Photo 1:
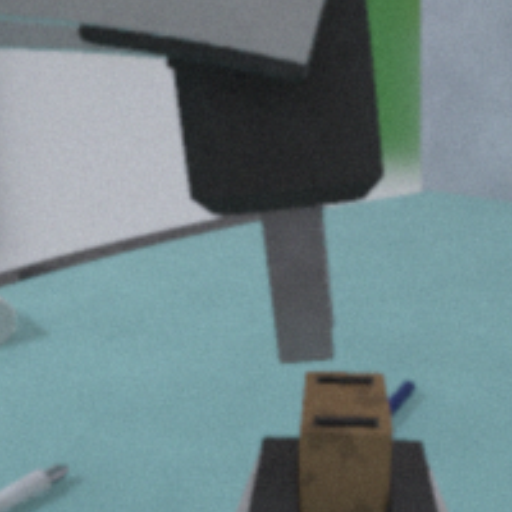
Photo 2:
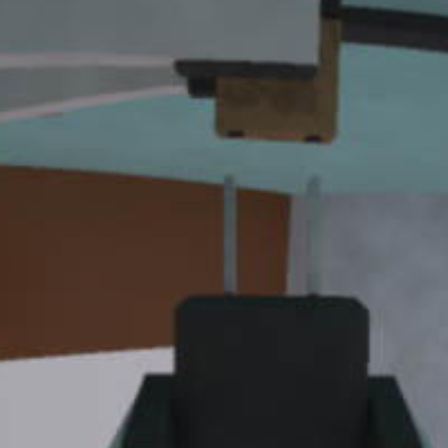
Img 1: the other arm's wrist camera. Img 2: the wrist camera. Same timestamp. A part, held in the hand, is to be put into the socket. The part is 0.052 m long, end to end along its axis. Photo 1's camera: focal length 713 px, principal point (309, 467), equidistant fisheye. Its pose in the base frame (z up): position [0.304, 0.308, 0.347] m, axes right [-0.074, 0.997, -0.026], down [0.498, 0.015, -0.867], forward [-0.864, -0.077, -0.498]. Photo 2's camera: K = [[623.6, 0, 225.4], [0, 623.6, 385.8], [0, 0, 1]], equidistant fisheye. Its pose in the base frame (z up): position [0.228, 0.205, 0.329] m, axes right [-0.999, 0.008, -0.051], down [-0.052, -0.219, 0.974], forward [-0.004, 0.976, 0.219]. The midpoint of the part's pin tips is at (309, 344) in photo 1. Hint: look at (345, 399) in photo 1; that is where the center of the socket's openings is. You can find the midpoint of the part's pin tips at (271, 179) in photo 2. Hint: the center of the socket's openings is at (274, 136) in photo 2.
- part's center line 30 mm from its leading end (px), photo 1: (281, 97)
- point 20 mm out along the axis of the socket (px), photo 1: (351, 244)
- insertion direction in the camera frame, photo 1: [-0.01, 0.87, 0.50]
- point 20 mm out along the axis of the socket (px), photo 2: (268, 258)
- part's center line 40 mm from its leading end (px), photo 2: (270, 437)
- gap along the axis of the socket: 7 mm
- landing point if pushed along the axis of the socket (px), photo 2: (273, 132)
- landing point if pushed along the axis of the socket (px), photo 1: (308, 399)
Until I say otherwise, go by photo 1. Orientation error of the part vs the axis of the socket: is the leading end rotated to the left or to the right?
right
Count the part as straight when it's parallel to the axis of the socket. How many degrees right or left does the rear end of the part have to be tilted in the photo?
7° right.
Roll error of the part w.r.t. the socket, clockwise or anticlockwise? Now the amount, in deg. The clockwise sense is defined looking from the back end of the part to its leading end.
0 deg
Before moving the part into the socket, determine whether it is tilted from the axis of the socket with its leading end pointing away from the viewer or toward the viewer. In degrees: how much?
toward, 3 deg
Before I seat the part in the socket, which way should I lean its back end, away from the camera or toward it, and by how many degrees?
Toward the camera, by 3 degrees.
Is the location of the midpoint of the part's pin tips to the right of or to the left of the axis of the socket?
left
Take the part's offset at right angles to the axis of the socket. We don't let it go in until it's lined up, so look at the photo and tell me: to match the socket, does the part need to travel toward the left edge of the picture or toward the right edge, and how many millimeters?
Toward the right edge, 5 mm
